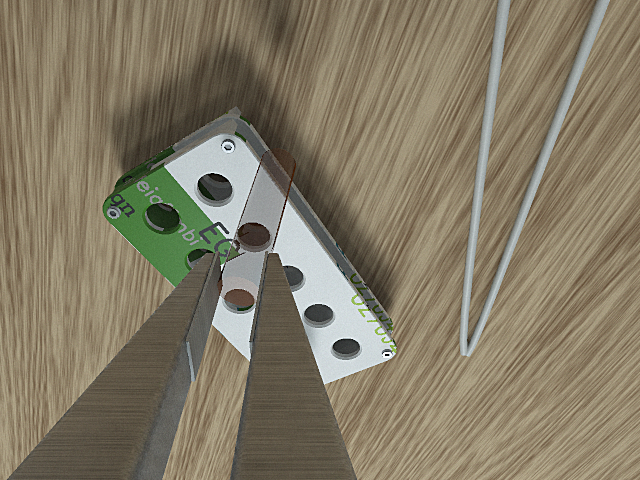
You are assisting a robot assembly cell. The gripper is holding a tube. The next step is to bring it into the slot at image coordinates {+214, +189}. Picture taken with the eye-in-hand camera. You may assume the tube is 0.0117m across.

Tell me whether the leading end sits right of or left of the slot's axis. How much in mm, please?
Right, 19.4 mm
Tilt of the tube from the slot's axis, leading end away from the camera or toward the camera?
Toward
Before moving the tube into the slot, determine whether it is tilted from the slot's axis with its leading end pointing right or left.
Right
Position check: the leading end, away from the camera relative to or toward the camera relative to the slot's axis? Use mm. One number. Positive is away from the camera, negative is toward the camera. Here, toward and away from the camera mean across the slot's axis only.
-22.6
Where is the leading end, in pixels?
[279, 161]
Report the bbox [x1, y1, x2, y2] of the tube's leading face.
[263, 148, 294, 174]
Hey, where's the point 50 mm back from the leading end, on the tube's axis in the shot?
[244, 275]
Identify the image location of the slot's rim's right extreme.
[231, 194]
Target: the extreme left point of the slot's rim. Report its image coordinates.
[196, 185]
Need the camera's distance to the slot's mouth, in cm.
19.4 cm
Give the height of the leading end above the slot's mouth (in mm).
9.0 mm
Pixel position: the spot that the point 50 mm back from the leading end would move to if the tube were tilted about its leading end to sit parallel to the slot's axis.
[266, 254]
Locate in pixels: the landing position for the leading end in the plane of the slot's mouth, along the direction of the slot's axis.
[280, 149]
